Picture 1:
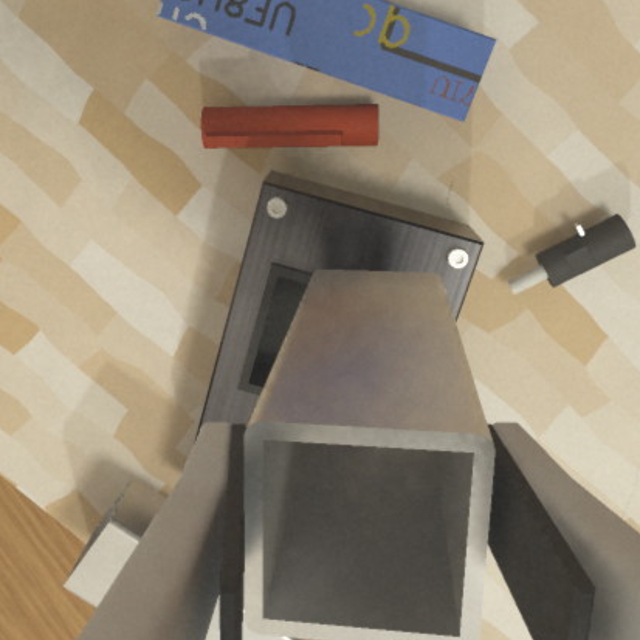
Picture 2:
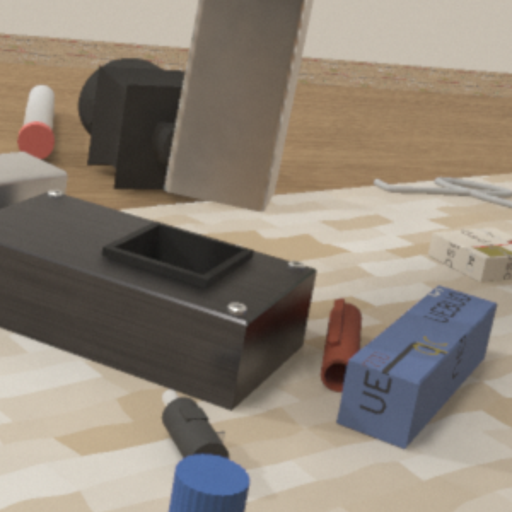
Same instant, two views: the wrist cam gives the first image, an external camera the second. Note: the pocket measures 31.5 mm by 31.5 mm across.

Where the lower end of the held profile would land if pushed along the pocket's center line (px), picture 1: (370, 305)
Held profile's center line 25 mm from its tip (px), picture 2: (236, 110)
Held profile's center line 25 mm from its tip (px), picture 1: (372, 366)
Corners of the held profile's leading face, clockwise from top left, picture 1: (311, 268), (443, 273), (435, 397), (309, 391)
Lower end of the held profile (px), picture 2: (221, 191)
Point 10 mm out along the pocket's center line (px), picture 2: (184, 219)
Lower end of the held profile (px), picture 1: (374, 333)
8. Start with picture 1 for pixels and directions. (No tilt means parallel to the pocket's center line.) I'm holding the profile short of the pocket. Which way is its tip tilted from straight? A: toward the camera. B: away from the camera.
B
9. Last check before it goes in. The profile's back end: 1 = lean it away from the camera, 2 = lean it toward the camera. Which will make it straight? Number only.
1
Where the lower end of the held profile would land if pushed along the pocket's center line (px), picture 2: (208, 269)
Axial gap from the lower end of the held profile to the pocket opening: 2.53 cm
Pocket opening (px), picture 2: (180, 248)
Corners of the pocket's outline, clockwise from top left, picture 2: (113, 247), (159, 224), (244, 249), (203, 275)
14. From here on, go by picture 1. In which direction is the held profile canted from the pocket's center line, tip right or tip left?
Right
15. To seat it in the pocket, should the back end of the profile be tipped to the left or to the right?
right
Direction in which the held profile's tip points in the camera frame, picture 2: [-0.17, 0.96, 0.24]
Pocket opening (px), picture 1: (319, 346)
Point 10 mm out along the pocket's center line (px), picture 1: (318, 358)
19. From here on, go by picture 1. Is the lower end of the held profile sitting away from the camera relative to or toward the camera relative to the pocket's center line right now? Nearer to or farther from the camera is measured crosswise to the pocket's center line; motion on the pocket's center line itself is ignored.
Toward
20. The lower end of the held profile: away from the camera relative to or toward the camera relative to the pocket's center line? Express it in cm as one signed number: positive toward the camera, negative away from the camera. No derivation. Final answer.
1.12
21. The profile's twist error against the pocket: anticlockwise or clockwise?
The twist error is anticlockwise.
